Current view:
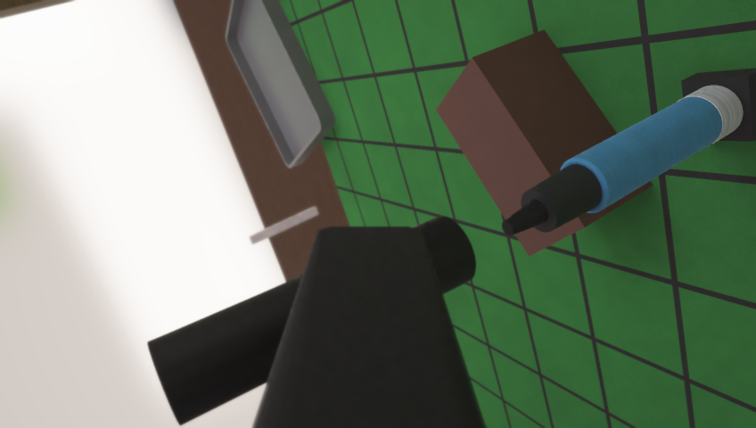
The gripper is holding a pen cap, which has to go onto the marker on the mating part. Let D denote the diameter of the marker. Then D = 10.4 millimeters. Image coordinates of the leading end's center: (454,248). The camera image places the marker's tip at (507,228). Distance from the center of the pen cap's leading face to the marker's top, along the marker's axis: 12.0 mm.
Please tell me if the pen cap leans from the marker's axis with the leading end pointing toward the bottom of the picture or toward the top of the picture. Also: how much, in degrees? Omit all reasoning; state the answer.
Down, 4°
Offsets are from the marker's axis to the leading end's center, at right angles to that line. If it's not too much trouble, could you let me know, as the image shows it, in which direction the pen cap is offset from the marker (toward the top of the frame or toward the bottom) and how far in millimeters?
Toward the top of the frame, 1.7 mm
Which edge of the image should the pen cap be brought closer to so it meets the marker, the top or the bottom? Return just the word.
bottom
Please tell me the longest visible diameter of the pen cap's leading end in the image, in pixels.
71 px
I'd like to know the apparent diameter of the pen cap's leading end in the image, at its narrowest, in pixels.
34 px
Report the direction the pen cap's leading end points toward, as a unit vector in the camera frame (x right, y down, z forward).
[0.85, -0.35, 0.39]
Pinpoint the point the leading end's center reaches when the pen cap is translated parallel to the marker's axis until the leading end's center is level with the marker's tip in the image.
(501,221)
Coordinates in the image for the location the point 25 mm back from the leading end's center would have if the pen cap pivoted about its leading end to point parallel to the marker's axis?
(339,312)
